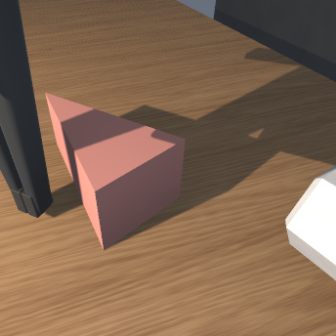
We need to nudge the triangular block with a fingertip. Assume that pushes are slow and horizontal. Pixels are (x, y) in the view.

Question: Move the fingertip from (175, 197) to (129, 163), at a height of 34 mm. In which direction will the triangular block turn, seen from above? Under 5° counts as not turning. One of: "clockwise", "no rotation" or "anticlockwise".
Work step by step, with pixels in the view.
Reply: In the view, it goes mostly left.
The center of mass is at (106, 164). Projected to the push's height, it's at (104, 145).
The push's line passes through the center of mass.
Pushing left, through the center of mass, slides it with almost no turn.
Answer: no rotation
